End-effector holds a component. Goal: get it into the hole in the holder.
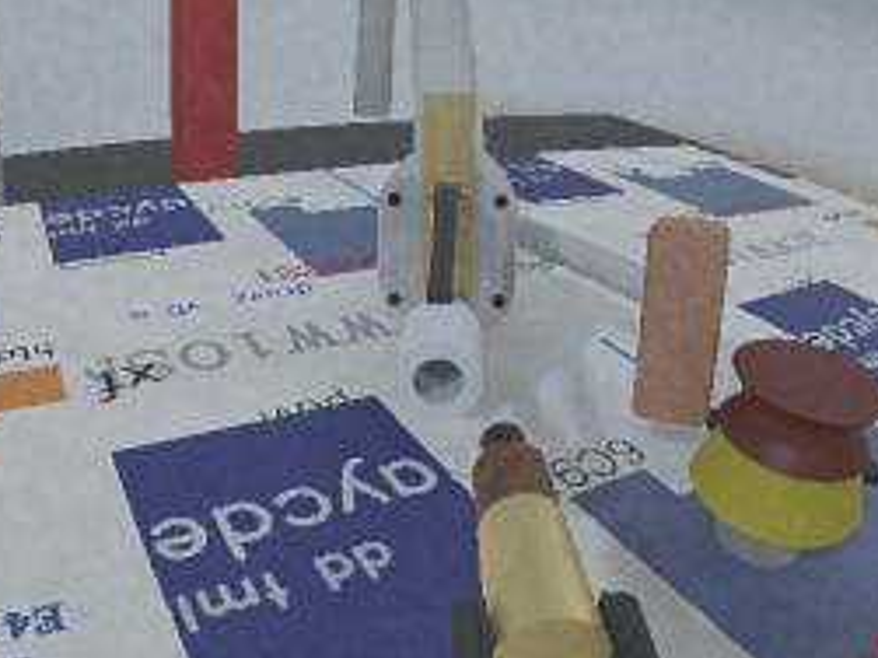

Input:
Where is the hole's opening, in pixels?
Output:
[438, 381]

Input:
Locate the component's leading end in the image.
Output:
[502, 440]

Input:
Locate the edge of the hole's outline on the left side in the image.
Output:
[412, 382]

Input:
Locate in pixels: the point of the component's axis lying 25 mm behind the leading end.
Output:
[519, 517]

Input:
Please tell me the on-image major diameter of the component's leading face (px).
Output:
43

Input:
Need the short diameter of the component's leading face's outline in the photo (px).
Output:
36

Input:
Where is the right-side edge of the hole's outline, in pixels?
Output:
[464, 381]

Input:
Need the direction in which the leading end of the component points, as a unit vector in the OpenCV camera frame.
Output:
[0.00, -0.35, 0.94]

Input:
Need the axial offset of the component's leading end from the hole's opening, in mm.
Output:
2.4

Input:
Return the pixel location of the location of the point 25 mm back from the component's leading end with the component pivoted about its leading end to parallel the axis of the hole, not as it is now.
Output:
[507, 518]

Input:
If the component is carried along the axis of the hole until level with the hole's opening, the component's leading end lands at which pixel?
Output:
[501, 434]

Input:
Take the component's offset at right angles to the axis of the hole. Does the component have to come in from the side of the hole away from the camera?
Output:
Yes

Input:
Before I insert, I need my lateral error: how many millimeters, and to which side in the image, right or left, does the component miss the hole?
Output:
11.9 mm, right

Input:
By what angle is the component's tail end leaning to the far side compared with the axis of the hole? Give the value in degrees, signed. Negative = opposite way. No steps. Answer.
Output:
0.0

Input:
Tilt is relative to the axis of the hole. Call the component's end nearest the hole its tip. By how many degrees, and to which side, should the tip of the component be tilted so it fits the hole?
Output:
4.4° to the right

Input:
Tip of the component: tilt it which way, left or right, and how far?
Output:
4.4° to the right
